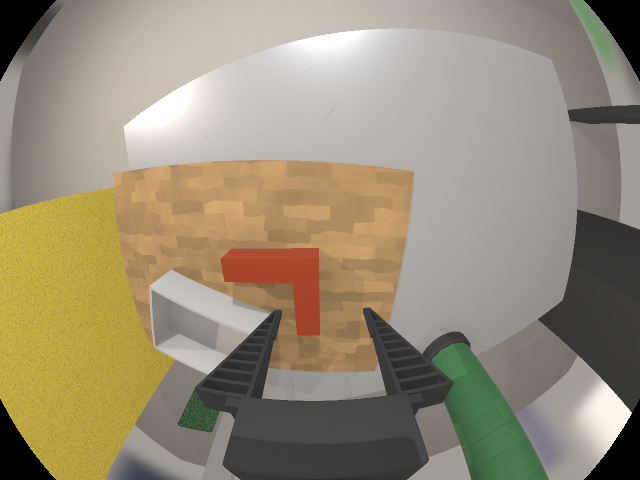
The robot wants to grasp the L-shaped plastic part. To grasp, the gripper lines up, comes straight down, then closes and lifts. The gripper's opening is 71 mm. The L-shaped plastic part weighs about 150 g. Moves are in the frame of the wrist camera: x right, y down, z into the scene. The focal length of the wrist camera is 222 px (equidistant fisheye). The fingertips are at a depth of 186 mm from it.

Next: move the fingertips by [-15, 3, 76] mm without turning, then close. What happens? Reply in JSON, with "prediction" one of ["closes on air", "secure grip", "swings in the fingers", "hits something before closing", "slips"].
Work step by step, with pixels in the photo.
Open fingertips: [280, 294] and [338, 293]
Their height above the table: 9 mm
Way in: clear.
The fingers overlap it by 25 mm from their tips.
Width at the pads: 27 mm
Once gripped, the pads press on it head-on.
Weight: about 150 g
Center of mass: [286, 281], 32 mm horizontally from the middle of where it's gripped
The pads can hold that.
Answer: {"prediction": "secure grip"}

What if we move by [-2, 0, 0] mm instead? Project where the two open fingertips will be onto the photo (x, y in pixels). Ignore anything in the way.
[280, 311] and [361, 310]

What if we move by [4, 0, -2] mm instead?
[286, 312] and [367, 310]

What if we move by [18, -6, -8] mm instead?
[302, 308] and [385, 304]
